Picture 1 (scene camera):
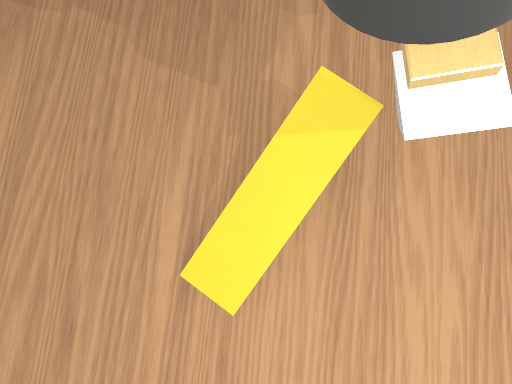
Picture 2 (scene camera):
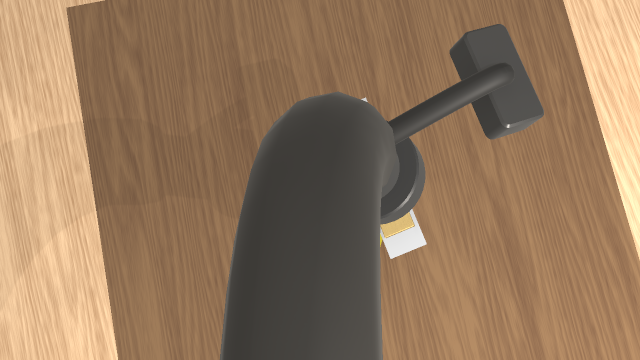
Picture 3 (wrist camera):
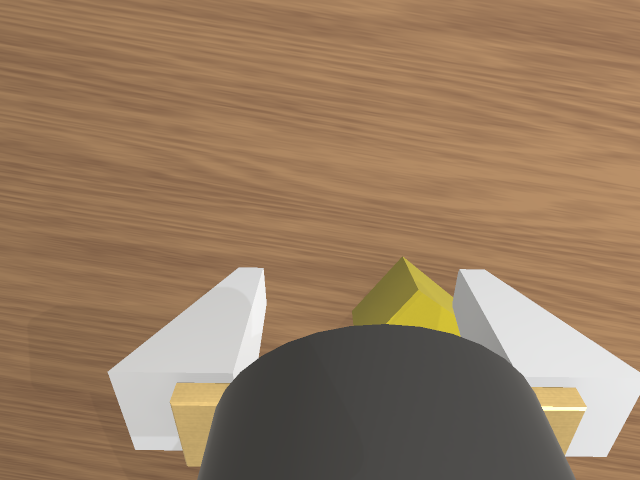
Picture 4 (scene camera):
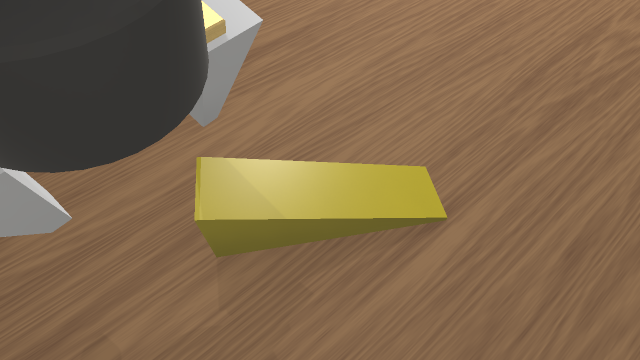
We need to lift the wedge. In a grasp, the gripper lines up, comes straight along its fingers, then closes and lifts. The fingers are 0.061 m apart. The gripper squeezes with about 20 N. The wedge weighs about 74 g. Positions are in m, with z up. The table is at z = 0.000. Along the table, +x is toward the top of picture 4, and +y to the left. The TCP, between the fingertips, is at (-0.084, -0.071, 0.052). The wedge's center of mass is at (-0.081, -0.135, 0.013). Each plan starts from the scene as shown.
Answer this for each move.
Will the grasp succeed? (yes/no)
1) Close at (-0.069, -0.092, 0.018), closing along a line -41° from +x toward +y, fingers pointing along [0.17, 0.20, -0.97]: no
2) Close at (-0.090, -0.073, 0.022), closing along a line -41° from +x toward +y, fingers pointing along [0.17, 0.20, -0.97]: no
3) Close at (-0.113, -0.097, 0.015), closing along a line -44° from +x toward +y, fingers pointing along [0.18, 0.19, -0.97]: no
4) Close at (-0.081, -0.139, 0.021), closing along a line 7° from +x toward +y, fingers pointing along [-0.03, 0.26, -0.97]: yes
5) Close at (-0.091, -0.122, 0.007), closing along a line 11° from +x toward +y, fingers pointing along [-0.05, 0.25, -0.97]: yes
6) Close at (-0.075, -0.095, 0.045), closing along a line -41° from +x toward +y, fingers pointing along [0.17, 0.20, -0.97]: no
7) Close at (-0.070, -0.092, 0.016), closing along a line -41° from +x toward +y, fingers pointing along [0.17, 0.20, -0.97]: no
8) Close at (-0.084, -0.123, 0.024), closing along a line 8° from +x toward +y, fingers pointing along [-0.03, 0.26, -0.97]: yes
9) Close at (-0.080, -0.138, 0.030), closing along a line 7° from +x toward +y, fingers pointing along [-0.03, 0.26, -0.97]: no
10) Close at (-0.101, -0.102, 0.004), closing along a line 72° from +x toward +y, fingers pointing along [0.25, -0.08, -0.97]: no
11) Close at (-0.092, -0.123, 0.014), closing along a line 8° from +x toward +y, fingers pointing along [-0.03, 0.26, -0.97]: yes
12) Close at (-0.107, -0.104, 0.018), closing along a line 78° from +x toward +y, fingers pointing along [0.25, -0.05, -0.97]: no
